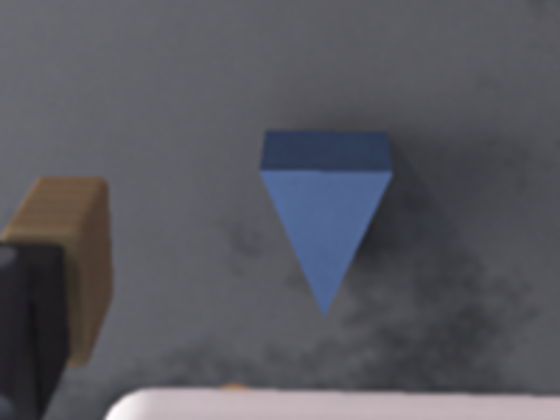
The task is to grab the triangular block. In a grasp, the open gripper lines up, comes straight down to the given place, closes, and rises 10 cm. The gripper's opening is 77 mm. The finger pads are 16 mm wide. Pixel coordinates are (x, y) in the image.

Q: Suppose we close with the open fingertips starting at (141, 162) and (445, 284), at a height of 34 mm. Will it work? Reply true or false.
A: false
